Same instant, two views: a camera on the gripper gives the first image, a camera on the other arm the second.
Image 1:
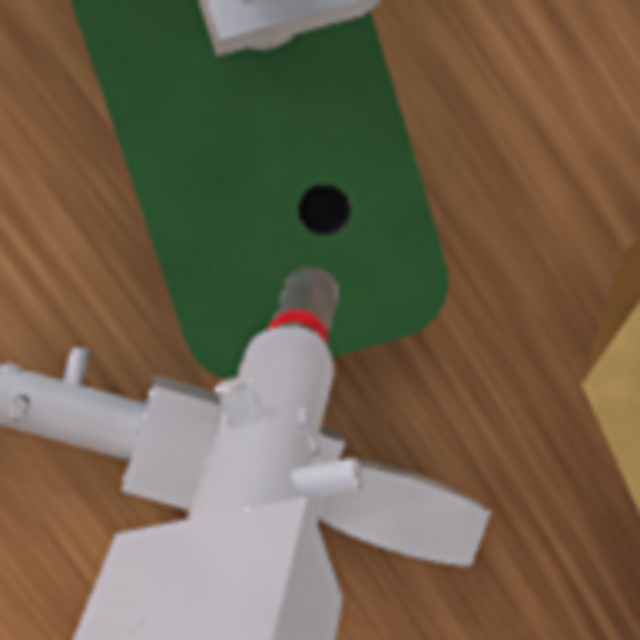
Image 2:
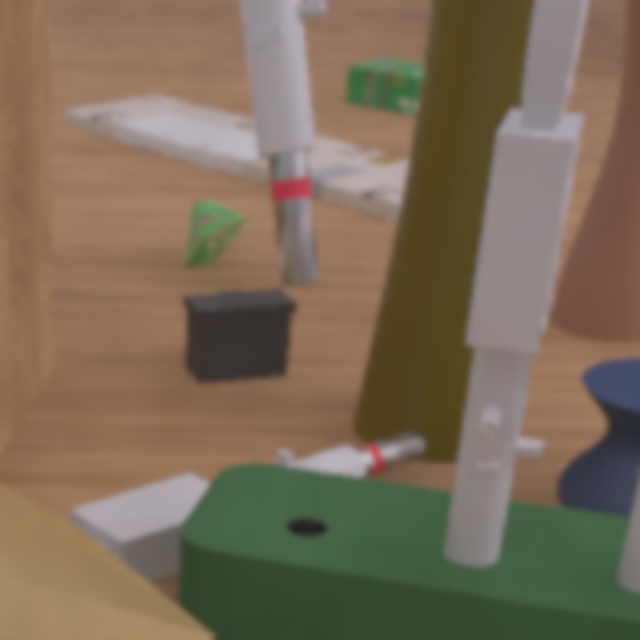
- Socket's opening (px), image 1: [324, 209]
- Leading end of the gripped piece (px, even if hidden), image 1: [312, 287]
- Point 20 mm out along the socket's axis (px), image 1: [340, 219]
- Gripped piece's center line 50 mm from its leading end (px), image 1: [213, 620]
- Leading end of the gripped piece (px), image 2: [300, 286]
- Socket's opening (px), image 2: [306, 527]
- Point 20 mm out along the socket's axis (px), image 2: [320, 379]
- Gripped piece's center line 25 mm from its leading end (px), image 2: [277, 66]
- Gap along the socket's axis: 29.5 mm
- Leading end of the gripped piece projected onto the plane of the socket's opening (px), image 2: [282, 507]
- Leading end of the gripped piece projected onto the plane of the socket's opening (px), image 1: [293, 260]
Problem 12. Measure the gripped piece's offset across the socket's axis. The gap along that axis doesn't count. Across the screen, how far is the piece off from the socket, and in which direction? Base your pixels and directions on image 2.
3.4 mm to the left
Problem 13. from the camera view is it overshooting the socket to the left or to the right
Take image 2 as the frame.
to the left
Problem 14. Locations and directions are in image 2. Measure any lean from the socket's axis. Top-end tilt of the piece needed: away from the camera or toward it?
The top end needs tilting 18° toward the camera.
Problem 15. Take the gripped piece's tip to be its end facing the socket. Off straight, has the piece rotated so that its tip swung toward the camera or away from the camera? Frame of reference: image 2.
Toward the camera
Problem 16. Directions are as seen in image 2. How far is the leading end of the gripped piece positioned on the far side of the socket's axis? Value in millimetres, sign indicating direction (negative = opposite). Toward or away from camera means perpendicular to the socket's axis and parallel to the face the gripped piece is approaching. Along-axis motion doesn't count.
5.4
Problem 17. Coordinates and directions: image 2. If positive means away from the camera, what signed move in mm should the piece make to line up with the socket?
-5.4 mm
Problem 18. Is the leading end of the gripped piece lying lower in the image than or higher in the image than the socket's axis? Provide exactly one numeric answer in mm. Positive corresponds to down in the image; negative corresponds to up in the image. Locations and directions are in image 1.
5.5
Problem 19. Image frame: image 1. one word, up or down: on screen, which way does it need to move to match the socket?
up
